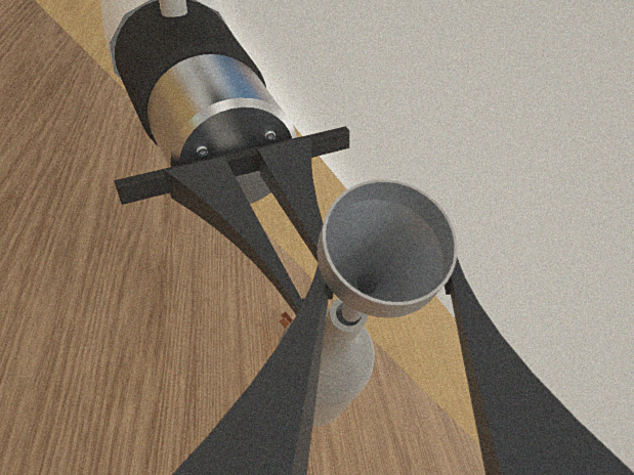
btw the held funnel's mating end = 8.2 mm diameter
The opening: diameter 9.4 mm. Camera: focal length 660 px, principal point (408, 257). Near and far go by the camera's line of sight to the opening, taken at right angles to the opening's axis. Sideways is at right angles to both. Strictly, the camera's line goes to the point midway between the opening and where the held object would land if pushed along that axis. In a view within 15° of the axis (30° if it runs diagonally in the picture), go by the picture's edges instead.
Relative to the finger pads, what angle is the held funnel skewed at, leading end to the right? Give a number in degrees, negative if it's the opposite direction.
-14

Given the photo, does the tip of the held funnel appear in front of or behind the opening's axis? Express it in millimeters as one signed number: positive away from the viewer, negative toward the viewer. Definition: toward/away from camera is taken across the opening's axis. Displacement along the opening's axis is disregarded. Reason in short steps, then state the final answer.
Leading end at (351, 312), opening at (348, 313)
Gap along the axis ≈ 14.5 mm
Pushed straight in, it lands at (344, 325)
Its miss has a component of 13.0 px toward the viewer
Scale that way ≈ 2.64 px/mm
Offset = 13.0 / 2.64 = 4.9 mm
=> -4.9

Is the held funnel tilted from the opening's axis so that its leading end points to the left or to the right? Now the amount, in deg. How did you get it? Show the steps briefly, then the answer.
Leading end at (351, 312)
50 mm back along its center line: (384, 252)
If it were straight, that would be at (384, 252)
The difference has a component of 0.0 px to the left
At about 3.72 px/mm, that's 0.0 / 3.72 = 0.0 mm
Its back end leans asin(0.0 / 50) = 0° that way
=> 0°

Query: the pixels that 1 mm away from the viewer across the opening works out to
2.6

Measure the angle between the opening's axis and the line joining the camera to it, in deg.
21

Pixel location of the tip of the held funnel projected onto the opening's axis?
(356, 299)
